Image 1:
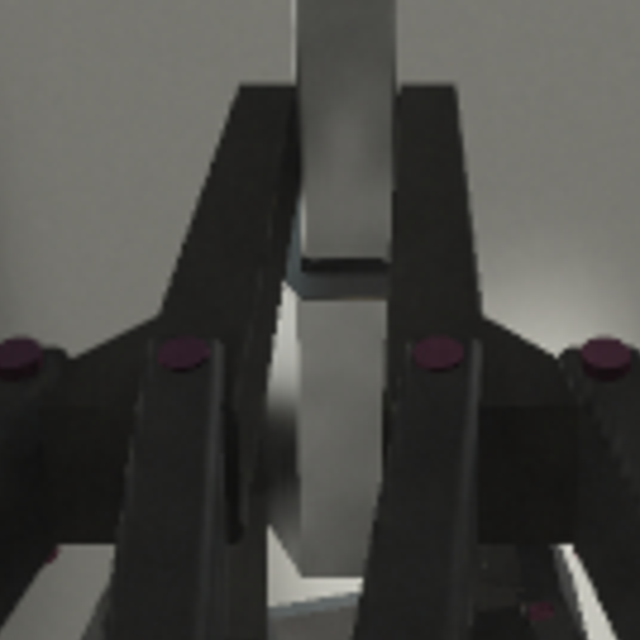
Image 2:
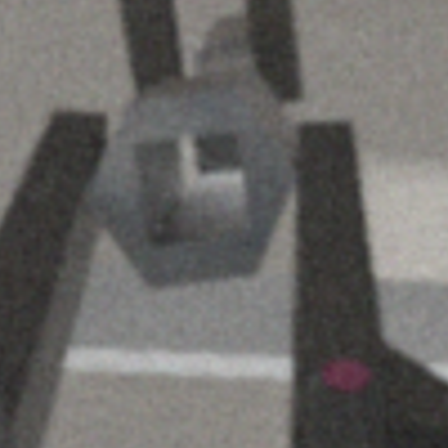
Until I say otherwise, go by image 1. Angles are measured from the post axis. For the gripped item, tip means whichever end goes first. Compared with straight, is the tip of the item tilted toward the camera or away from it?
The tip is tilted 3.3° away from the camera.
